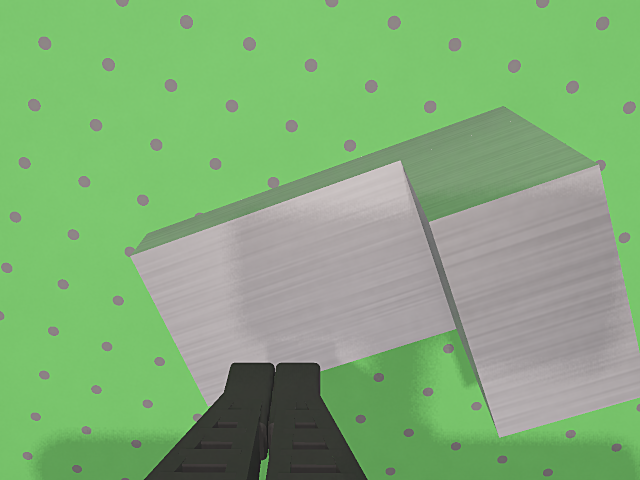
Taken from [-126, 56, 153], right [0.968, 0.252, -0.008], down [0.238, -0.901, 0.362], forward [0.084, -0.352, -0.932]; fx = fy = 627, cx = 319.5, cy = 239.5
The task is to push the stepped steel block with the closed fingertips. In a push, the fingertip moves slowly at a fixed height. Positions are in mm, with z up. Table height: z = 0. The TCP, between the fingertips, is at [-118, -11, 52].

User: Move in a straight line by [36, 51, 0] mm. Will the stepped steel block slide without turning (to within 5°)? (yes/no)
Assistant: no

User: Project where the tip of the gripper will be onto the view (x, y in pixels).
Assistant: [558, 172]
